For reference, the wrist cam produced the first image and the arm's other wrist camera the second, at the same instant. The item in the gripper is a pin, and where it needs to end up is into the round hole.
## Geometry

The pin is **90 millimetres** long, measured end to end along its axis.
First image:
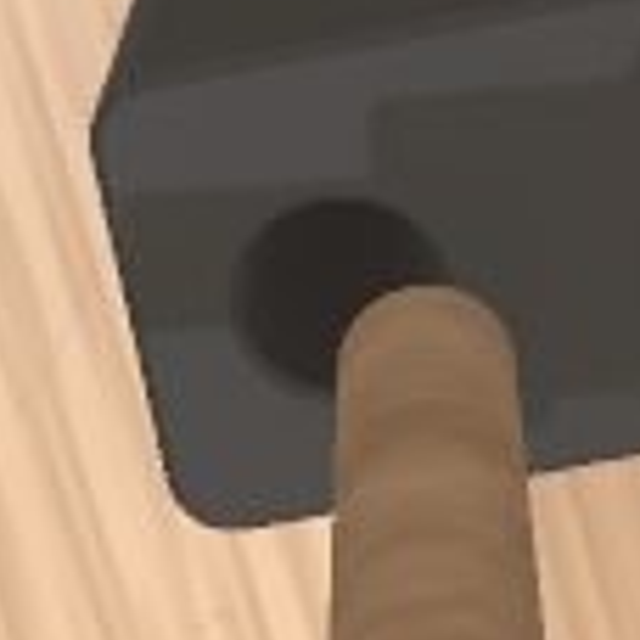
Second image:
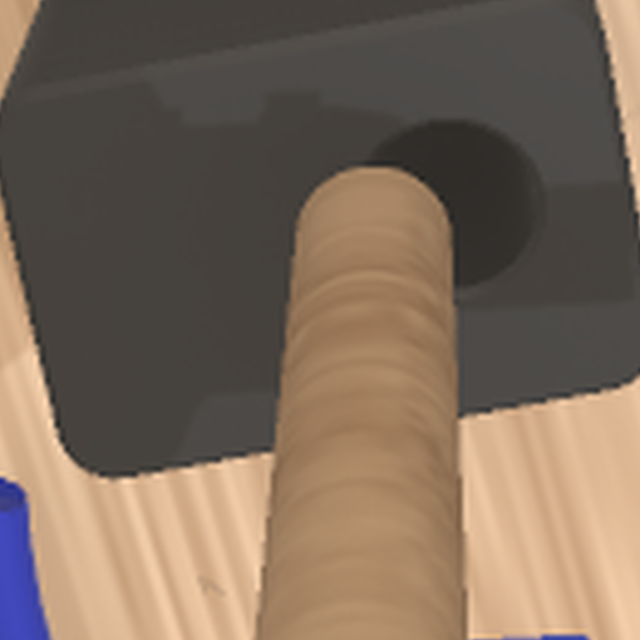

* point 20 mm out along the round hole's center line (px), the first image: (332, 410)
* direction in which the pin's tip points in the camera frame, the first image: [-0.04, -0.19, 0.98]
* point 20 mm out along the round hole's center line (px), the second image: (456, 310)
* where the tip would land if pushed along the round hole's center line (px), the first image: (426, 316)
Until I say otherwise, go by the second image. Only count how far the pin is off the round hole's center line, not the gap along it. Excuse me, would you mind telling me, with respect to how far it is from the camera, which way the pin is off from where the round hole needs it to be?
Too near the camera
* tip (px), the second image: (373, 239)
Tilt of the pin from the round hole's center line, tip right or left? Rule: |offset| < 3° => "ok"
ok
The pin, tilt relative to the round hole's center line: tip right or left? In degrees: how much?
right, 1°
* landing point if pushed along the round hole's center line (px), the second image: (373, 193)
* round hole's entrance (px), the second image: (448, 210)
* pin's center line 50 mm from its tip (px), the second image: (364, 562)
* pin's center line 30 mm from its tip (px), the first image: (433, 565)
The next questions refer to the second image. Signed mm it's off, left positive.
6.7 mm
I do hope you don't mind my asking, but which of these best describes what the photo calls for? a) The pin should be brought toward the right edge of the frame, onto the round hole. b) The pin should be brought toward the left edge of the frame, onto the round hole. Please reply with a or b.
a
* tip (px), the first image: (426, 369)
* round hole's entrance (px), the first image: (340, 299)
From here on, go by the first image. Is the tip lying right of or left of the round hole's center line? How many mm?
right, 6.8 mm
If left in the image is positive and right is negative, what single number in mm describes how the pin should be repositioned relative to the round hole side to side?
+6.8 mm
